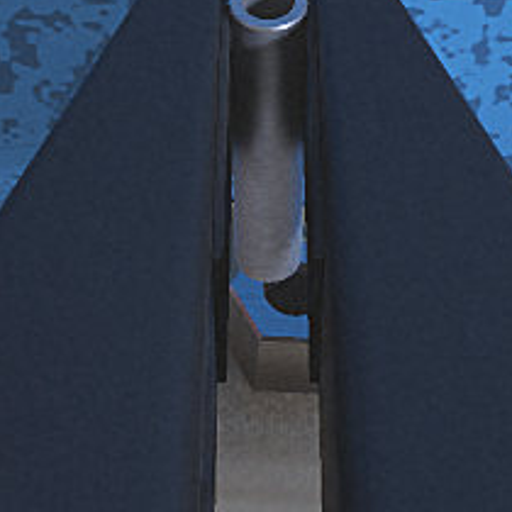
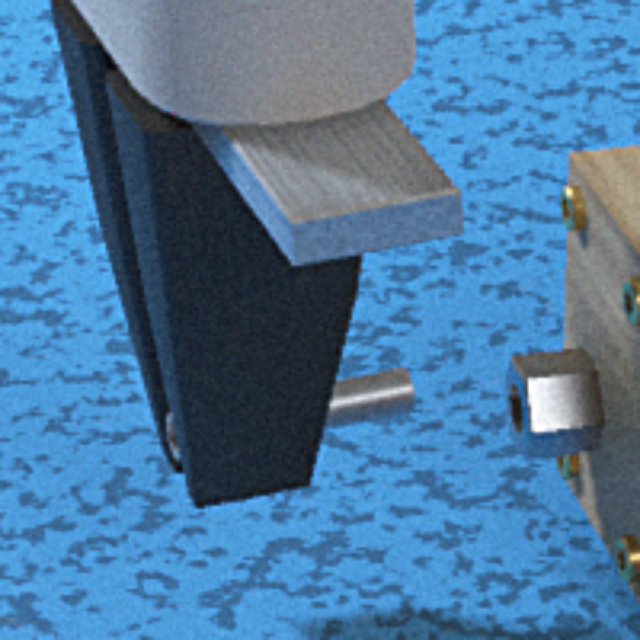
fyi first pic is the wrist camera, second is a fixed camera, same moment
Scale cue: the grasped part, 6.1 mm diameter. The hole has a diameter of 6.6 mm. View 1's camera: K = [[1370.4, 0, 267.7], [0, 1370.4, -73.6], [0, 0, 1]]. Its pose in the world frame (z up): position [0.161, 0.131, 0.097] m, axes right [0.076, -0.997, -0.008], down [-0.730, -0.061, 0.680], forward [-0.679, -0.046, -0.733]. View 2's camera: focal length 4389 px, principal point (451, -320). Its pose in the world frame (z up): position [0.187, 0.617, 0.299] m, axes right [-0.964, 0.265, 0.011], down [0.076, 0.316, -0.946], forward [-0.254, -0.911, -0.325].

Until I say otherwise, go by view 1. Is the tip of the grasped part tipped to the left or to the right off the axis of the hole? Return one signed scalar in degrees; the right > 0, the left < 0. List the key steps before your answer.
Tip at (268, 254)
30 mm back along its center line: (268, 18)
If it were straight, that would be at (298, 30)
The difference has a component of 31.6 px to the left
At about 13.07 px/mm, that's 31.6 / 13.07 = 2.4 mm
Its back end leans asin(2.4 / 30) = 5° that way, so its tip points to the right
Answer: 5
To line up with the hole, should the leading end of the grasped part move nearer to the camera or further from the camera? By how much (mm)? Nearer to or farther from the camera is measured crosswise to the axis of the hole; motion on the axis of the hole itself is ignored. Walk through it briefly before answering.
View 1: tip at (268, 254), hole at (294, 288)
View 2: tip at (407, 390), hole at (516, 408)
Let g be the gap along the axis, d the offset away from view 1's camera, and s the offset to the right in view 1
s ≈ -3.0 mm
In view 1 it looks 2.5 mm out along the axis: 0.54 g + 0.84 d + 0.02 s = 2.5
In view 2 it looks 13.8 mm out along the axis: 0.97 g + 0.15 d + 0.2 s = 13.8
Solving: g = 16.0 mm, d = -7.2 mm
Answer: Further, 7.2 mm
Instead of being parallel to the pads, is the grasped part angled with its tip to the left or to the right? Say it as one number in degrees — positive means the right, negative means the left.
0
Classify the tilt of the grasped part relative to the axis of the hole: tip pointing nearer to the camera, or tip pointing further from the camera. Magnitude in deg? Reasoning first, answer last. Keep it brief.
Tip at (268, 254)
30 mm back along its center line: (268, 18)
If it were straight, that would be at (298, 30)
The difference has a component of 8.5 px further from the camera
At about 9.54 px/mm, that's 8.5 / 9.54 = 0.9 mm
Its back end leans asin(0.9 / 30) = 2° that way, so its tip points nearer to the camera
Answer: Nearer, 2°
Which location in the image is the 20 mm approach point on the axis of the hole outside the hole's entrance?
(313, 169)
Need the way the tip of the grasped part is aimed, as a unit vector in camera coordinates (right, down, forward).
[0.00, 0.76, 0.65]
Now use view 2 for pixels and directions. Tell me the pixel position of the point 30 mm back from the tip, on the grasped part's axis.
(186, 433)
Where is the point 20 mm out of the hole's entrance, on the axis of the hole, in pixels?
(370, 426)
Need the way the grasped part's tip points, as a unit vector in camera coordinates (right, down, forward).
[0.94, -0.14, 0.31]
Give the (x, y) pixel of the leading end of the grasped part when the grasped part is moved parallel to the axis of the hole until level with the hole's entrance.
(525, 375)
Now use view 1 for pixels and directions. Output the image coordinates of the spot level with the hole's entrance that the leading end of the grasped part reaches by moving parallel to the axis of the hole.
(255, 346)
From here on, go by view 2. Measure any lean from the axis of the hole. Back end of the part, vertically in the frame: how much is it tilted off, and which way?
4°, down
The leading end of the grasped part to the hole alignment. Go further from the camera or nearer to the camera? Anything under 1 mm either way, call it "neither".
Further
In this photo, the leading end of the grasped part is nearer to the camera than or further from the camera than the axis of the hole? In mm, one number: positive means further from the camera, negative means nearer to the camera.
-6.7
